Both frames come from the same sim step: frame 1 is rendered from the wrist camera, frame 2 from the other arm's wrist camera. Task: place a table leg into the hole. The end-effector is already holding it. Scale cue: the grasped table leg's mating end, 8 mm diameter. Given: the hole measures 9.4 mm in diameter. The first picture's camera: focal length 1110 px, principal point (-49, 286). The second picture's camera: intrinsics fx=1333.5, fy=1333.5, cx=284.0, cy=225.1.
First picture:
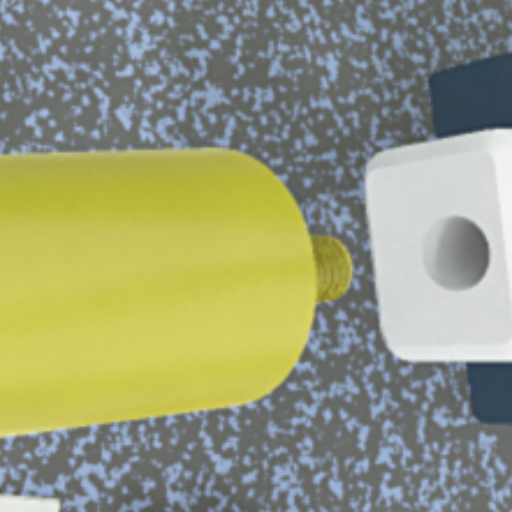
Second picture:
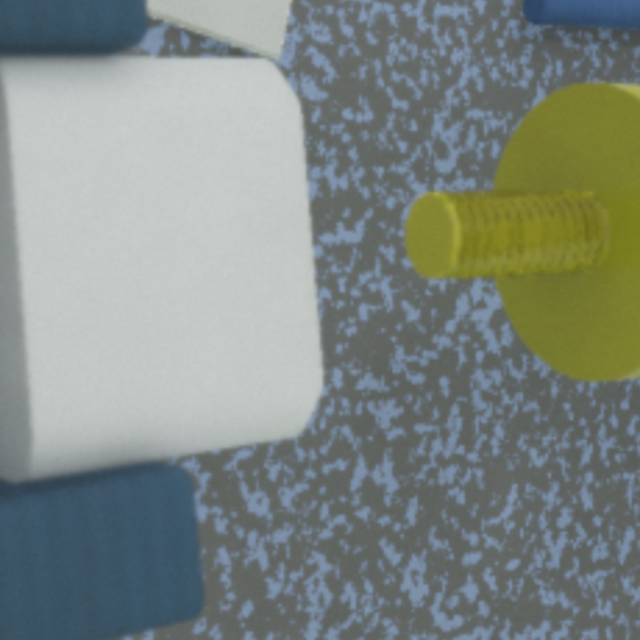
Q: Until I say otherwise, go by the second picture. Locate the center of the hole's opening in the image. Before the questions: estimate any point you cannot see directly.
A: (266, 244)
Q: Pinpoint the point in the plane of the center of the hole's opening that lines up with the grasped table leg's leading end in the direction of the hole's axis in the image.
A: (243, 250)
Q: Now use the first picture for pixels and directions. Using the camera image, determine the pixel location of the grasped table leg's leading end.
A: (326, 268)
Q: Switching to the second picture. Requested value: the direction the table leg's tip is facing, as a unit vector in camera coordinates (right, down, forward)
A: [-0.86, 0.02, -0.51]
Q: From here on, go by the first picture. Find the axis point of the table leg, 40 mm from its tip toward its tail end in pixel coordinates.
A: (48, 291)
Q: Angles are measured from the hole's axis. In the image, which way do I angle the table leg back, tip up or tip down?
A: Tip up
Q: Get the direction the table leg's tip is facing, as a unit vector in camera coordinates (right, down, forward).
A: [0.86, -0.06, 0.51]
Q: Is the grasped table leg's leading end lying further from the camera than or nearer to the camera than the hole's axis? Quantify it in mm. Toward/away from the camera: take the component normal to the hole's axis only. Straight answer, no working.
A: further, 3.7 mm
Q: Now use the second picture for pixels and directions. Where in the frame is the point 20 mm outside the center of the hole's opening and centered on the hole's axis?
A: (468, 228)
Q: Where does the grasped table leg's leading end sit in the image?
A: (428, 235)
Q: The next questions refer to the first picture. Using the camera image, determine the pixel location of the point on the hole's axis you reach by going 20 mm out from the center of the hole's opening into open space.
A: (344, 269)
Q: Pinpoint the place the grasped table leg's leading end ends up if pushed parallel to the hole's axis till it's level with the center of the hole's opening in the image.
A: (427, 253)
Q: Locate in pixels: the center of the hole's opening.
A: (454, 253)
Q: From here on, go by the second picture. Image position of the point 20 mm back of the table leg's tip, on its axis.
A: (599, 231)
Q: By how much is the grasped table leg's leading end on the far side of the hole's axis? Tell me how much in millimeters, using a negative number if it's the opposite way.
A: 3.7
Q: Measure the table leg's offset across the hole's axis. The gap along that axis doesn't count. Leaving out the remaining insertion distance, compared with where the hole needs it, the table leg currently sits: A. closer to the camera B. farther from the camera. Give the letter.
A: B
